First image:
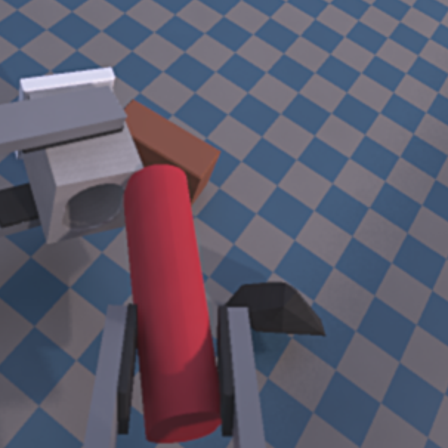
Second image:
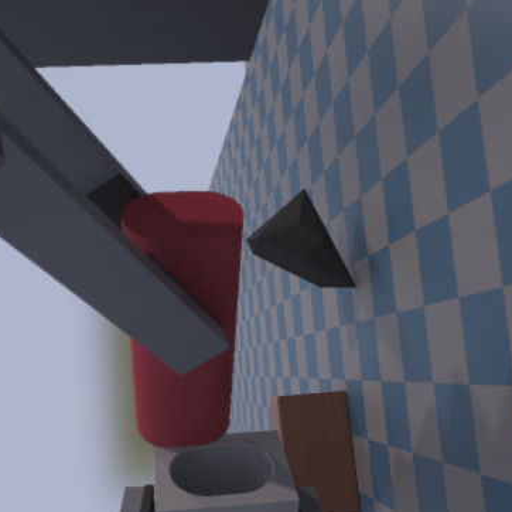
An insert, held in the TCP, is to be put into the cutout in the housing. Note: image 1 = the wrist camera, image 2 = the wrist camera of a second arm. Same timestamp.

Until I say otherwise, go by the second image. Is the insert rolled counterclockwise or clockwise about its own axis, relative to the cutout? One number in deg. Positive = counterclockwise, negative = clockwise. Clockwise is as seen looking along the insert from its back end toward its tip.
-1
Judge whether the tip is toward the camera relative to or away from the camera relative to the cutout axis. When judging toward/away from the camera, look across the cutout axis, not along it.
away
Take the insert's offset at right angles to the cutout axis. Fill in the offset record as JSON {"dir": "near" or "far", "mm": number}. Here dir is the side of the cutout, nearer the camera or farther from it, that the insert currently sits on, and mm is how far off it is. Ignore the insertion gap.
{"dir": "far", "mm": 15.7}
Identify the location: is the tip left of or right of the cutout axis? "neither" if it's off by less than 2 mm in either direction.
left
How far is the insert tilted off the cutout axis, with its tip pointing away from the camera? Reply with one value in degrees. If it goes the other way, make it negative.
13
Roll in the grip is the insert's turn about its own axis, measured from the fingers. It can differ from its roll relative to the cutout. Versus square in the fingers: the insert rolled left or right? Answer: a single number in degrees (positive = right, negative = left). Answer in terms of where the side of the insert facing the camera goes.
-13
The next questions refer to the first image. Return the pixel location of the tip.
(154, 188)
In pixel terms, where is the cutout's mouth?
(93, 208)
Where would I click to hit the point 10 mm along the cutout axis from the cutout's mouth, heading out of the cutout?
(103, 237)
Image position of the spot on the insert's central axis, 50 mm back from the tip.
(176, 360)
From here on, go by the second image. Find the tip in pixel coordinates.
(183, 420)
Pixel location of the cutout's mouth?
(221, 467)
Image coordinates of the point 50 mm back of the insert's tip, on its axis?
(183, 274)
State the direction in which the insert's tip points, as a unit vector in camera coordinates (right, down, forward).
[-0.03, 0.76, 0.65]
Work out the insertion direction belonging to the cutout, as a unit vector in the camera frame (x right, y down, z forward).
[-0.02, 0.89, 0.45]
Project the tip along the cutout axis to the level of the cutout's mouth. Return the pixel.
(183, 426)
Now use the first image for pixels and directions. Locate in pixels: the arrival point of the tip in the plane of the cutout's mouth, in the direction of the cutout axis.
(151, 182)
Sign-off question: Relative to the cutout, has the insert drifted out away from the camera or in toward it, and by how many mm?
In toward the camera, 2.2 mm
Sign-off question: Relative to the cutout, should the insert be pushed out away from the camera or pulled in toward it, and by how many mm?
Out away from the camera, 2.2 mm
